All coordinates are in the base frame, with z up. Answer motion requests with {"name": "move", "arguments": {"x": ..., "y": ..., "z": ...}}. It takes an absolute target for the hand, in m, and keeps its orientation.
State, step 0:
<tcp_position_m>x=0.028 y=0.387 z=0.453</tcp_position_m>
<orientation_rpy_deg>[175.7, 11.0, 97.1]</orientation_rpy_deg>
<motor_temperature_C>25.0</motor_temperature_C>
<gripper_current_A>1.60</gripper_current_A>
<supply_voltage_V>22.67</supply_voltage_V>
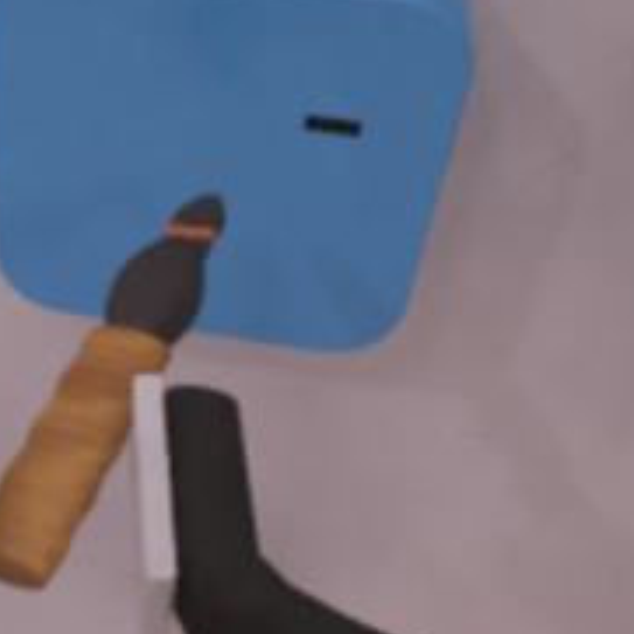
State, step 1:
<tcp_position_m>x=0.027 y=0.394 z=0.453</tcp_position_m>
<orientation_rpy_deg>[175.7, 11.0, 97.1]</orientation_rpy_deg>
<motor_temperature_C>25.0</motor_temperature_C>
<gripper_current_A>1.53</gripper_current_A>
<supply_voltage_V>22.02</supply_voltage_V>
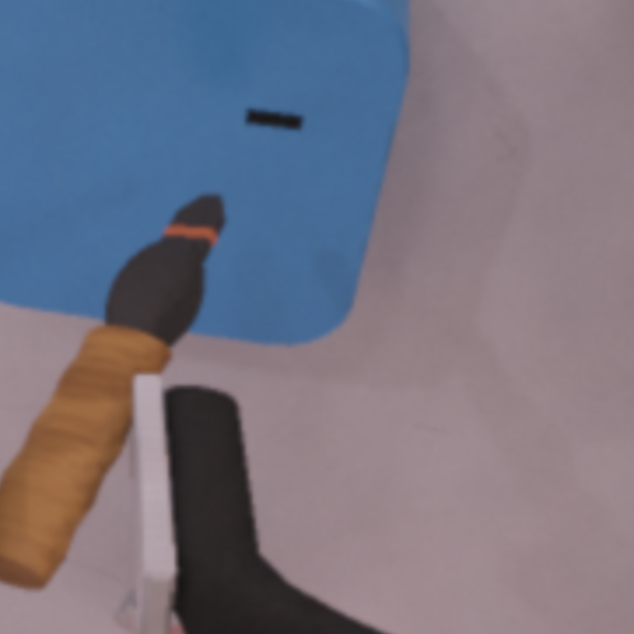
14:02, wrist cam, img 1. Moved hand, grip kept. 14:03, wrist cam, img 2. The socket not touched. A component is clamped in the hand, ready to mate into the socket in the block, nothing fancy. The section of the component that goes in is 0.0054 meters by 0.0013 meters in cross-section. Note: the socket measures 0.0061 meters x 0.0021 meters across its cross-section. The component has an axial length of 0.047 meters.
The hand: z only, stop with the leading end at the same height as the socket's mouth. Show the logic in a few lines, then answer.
Now at x=0.027 y=0.394 z=0.453
Move by x=0.000 y=0.000 z=-0.010
x: 0.027 + 0.000 = 0.027
y: 0.394 + 0.000 = 0.394
z: 0.453 - 0.010 = 0.443
Final answer: {"name": "move", "arguments": {"x": 0.027, "y": 0.394, "z": 0.443}}
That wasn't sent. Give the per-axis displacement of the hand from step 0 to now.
x=-0.001 y=0.007 z=0.000
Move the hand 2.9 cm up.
{"name": "move", "arguments": {"x": 0.027, "y": 0.394, "z": 0.482}}
